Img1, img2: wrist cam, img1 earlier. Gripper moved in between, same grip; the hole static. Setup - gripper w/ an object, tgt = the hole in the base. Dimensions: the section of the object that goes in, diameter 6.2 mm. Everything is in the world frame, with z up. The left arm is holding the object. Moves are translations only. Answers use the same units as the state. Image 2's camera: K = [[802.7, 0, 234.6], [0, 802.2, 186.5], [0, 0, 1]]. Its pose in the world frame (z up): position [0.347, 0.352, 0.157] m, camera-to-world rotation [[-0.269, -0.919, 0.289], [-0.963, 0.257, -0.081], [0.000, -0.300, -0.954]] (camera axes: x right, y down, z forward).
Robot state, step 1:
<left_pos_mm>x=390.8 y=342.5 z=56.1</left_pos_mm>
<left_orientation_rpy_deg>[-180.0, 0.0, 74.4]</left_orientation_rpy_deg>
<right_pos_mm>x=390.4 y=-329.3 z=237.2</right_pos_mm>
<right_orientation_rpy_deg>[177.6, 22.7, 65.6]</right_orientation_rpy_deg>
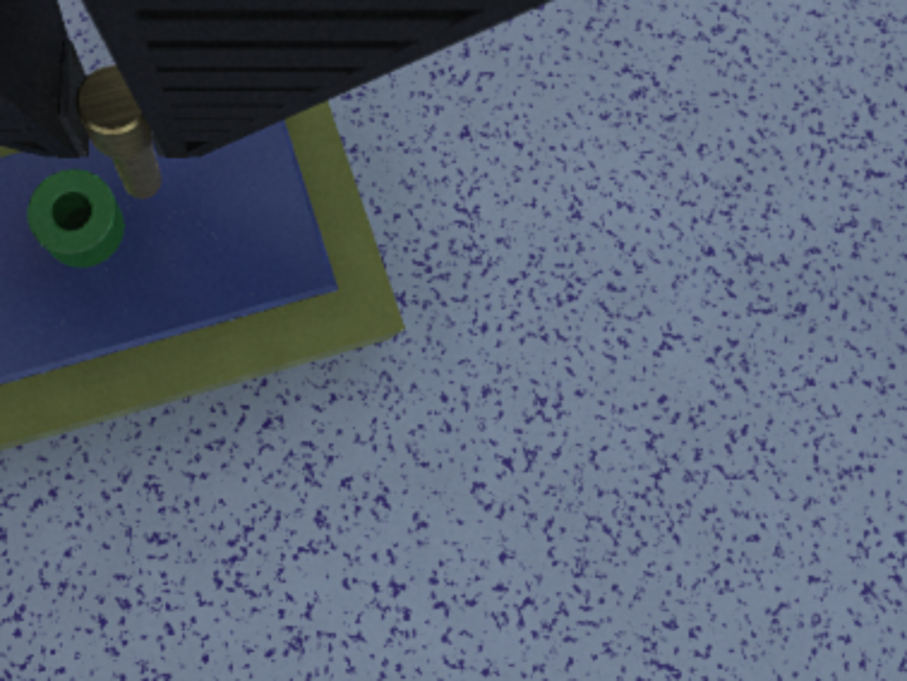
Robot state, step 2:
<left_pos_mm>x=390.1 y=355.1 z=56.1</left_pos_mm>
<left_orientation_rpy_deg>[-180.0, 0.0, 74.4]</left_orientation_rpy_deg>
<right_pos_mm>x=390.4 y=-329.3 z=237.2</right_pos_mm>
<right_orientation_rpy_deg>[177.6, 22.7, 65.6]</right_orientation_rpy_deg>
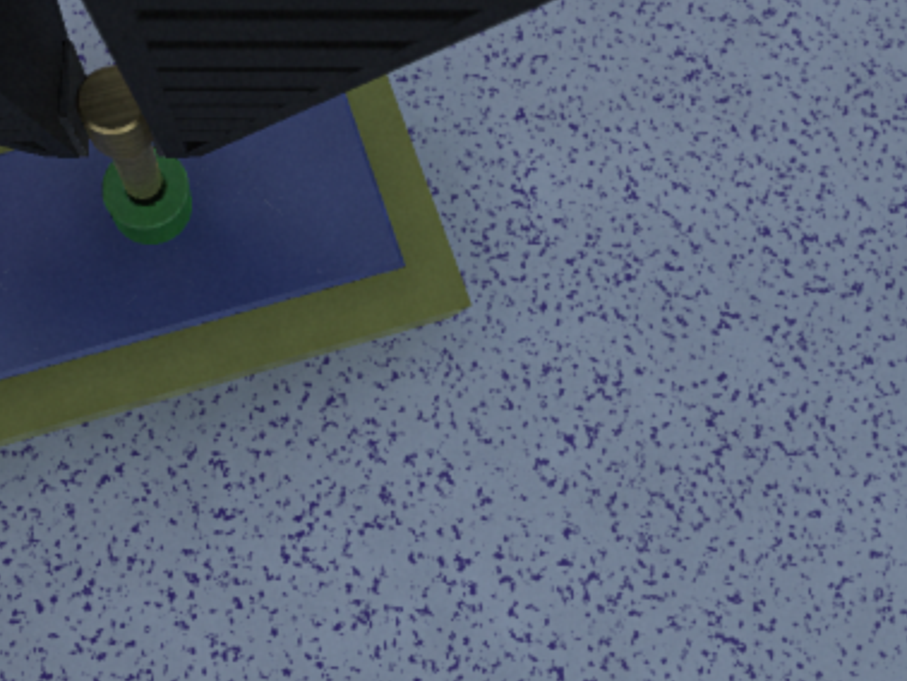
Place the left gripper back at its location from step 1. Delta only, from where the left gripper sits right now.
x=0.7 y=-12.6 z=0.0
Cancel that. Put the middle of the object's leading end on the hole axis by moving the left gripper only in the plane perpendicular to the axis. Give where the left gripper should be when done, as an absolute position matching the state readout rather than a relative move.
x=390.2 y=355.1 z=56.1
